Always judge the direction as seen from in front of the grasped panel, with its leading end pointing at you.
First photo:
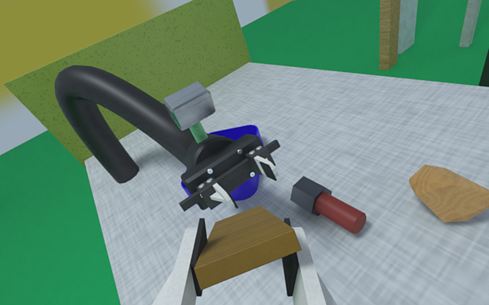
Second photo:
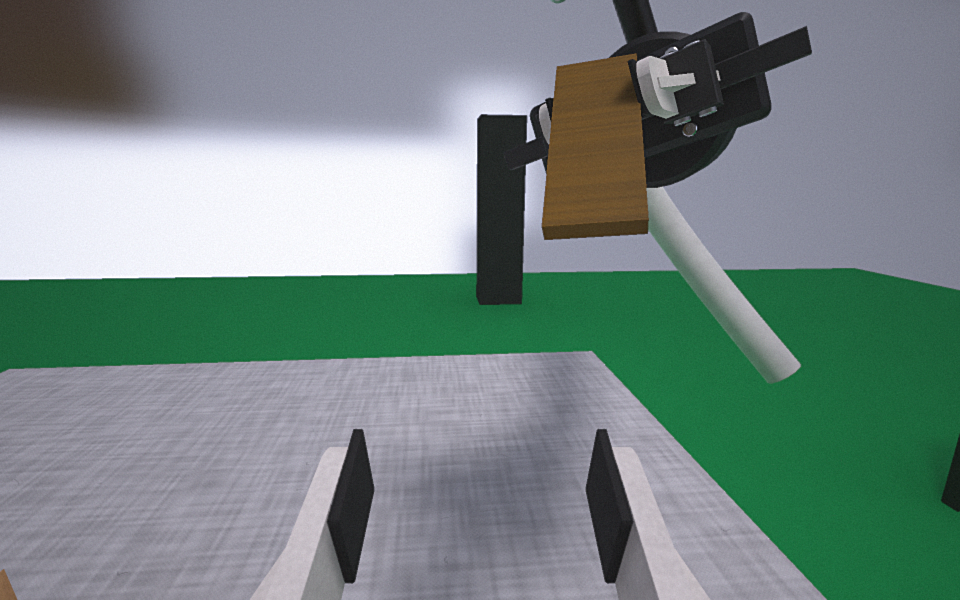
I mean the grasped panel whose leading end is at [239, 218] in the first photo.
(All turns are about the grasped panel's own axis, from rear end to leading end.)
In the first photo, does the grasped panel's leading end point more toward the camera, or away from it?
Away
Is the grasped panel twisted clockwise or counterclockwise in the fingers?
Clockwise
